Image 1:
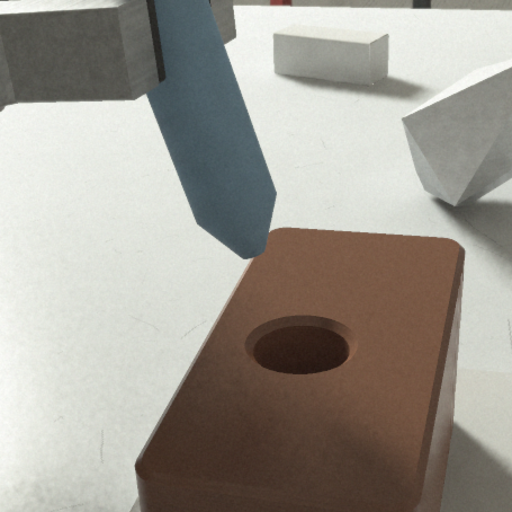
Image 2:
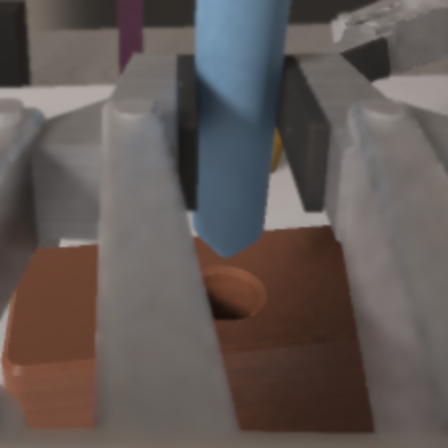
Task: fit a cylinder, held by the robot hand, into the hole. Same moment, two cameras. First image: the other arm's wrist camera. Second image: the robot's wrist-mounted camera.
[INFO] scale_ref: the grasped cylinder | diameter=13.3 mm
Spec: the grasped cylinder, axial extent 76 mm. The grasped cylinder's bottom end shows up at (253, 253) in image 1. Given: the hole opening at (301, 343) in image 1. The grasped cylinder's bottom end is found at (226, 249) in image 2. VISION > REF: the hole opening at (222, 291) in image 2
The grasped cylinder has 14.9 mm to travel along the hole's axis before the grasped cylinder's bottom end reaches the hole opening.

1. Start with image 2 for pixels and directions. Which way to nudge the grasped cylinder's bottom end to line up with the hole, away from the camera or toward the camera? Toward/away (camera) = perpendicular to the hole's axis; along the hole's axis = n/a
away
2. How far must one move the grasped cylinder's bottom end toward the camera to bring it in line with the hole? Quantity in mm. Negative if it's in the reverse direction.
-7.8
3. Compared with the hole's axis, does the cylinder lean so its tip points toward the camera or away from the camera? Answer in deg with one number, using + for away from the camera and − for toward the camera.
18
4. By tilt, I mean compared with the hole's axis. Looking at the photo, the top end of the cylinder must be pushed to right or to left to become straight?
left
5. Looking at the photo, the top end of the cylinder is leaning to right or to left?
right
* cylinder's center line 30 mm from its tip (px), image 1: (185, 70)
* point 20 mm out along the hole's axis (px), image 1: (298, 231)
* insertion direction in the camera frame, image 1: [0.06, 0.86, 0.51]
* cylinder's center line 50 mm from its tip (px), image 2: (241, 24)
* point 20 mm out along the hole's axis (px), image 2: (224, 205)
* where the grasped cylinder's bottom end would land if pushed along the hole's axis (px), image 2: (224, 316)
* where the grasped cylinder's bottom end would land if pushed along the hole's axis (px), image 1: (257, 334)
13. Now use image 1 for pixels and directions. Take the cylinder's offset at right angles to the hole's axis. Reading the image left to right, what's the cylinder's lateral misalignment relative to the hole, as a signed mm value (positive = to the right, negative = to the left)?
-7.1 mm
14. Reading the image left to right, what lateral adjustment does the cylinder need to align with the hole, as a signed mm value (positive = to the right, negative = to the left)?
+7.1 mm
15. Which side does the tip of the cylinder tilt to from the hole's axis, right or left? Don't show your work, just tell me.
right
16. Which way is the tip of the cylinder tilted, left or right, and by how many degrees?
Right, 17 degrees
